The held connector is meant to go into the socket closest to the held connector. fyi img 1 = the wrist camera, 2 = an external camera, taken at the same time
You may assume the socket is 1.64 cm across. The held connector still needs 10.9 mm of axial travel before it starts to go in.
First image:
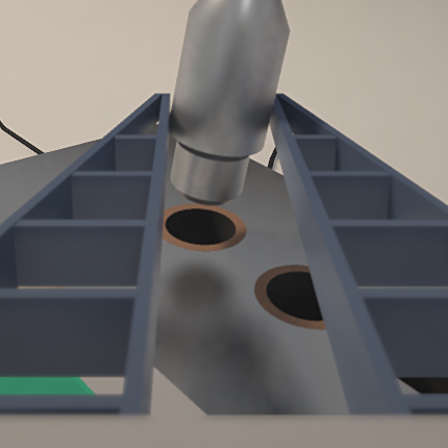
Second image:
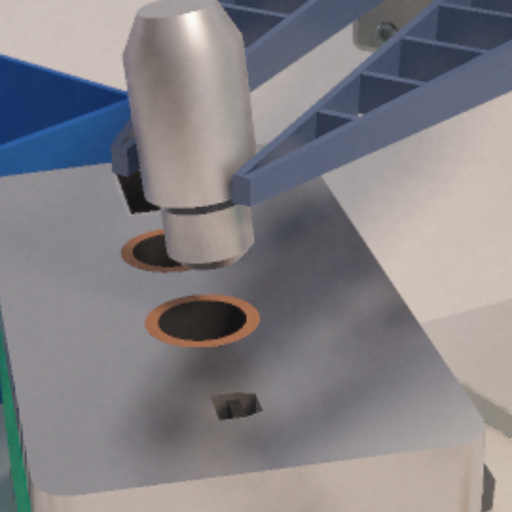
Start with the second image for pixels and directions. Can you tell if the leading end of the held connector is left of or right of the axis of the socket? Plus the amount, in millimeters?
2 mm right
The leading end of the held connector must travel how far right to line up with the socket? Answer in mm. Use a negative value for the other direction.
-2
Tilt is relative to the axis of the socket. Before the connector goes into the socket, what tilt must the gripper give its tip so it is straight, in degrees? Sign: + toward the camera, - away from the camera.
-3°
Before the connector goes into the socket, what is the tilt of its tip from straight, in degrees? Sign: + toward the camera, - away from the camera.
+3°
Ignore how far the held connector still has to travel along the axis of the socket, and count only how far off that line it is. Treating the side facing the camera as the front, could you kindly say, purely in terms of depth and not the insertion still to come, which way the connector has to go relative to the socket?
Toward the front
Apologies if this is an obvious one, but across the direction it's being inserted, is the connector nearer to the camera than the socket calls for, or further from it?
further
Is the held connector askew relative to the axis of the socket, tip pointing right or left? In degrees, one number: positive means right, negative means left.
5
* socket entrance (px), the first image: (200,226)
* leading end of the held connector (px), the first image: (204,193)
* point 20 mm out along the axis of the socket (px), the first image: (207,146)
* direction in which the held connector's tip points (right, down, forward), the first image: [-0.18, 0.93, 0.31]
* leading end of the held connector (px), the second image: (212,257)
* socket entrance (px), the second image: (202,320)
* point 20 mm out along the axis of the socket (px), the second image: (197,220)
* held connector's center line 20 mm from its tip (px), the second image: (197,153)
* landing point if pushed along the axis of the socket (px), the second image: (214,310)
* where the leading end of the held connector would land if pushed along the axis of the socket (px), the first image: (200,236)
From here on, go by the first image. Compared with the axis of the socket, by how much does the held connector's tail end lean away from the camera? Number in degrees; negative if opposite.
1
